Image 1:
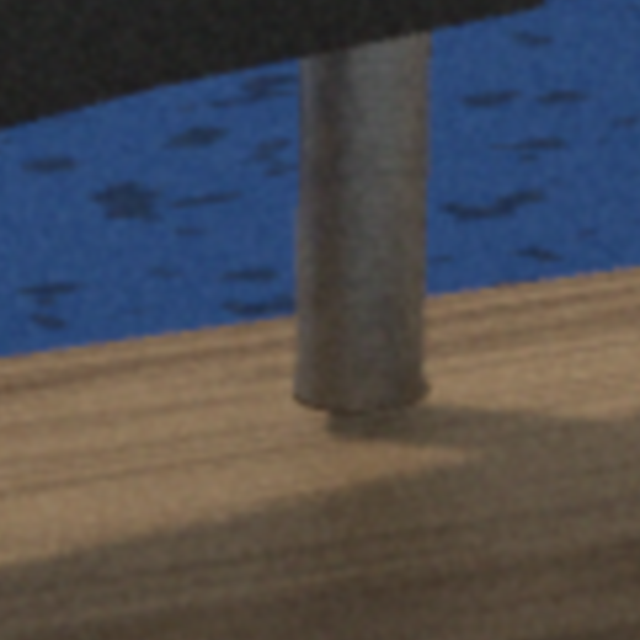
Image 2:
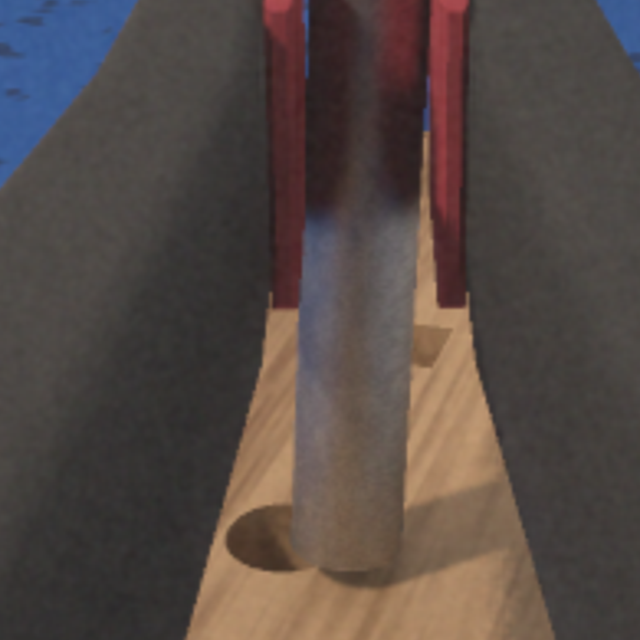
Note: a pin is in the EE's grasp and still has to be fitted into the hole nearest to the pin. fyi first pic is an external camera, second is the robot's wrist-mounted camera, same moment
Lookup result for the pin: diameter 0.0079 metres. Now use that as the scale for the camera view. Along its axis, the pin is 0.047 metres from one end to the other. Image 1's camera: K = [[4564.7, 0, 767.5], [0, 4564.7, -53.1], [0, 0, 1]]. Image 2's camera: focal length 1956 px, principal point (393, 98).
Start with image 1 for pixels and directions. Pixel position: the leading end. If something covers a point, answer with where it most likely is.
(358, 390)
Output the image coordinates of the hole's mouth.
(362, 391)
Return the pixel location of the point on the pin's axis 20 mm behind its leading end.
(365, 72)
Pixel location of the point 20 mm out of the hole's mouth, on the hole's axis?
(347, 80)
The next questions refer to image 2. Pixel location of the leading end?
(346, 541)
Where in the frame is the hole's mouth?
(285, 536)
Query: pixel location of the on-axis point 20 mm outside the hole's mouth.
(279, 289)
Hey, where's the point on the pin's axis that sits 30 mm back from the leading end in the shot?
(363, 140)
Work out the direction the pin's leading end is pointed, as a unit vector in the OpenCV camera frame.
[-0.05, 0.95, 0.32]
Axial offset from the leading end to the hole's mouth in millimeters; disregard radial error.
1.8 mm
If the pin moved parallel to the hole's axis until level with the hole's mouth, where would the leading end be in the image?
(346, 563)
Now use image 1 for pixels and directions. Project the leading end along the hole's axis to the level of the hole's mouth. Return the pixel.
(360, 418)
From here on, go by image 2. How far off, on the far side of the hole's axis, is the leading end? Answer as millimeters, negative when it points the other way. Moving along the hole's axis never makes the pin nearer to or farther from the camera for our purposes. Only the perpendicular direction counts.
-3.5
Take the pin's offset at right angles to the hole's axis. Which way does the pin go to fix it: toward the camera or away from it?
Away from the camera, 3.5 mm.
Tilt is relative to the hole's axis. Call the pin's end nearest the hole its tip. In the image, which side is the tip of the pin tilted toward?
Left
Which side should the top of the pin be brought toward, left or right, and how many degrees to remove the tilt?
Left, 3°
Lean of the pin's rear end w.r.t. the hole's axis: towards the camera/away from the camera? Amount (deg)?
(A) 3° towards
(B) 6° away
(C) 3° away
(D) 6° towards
C
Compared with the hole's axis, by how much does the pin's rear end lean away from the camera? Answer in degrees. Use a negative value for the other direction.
3
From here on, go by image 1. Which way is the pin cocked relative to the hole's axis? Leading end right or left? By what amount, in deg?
left, 4°
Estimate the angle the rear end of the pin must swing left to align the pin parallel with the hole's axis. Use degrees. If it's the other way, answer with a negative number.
4
